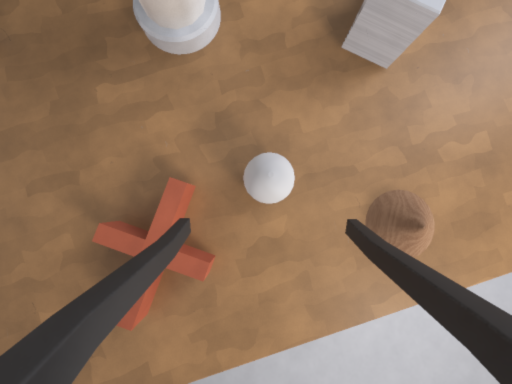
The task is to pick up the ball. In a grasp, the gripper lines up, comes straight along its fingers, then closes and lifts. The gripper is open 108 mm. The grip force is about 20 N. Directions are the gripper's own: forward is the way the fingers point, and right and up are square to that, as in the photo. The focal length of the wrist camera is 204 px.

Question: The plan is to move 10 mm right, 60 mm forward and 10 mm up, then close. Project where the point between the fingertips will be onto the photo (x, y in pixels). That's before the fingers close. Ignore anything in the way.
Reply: (274, 188)

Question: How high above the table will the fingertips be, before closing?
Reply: 24 mm

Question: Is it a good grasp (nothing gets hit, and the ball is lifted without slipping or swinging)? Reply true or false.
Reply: true

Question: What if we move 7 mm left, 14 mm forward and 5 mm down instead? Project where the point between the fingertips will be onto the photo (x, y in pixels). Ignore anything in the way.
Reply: (258, 223)

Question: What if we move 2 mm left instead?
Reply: (265, 226)
